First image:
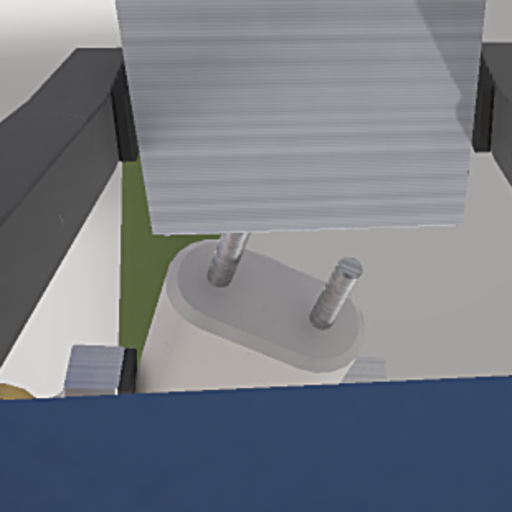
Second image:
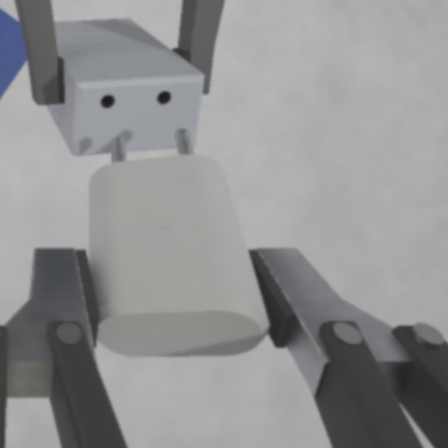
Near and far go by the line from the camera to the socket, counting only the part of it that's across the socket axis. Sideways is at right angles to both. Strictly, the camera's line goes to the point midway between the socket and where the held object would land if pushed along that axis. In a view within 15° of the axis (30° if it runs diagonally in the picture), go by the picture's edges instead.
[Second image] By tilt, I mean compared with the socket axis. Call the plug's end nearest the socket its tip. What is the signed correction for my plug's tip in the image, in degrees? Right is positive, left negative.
-21°
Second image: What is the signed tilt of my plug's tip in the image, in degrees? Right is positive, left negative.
21°
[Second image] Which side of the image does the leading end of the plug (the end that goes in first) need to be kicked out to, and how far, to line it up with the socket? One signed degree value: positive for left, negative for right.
21°
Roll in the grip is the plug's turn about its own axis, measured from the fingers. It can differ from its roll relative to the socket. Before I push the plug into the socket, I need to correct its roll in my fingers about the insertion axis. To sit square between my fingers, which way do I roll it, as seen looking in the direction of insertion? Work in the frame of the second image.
Clockwise
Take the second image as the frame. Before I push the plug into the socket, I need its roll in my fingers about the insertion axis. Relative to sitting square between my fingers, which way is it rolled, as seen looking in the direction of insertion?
Counterclockwise
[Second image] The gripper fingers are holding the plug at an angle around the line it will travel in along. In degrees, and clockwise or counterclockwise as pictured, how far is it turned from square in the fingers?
17 degrees, counterclockwise
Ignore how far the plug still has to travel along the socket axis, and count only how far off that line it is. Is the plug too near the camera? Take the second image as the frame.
No
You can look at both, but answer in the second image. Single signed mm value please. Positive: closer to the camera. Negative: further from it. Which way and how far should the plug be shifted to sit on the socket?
4.6
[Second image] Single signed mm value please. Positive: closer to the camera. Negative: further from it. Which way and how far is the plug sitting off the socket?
-4.6
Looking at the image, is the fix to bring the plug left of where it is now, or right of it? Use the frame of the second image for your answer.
The fix is to bring it right.
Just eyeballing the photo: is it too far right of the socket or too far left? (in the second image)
It's too far left.
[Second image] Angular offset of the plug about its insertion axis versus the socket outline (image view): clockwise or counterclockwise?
counterclockwise
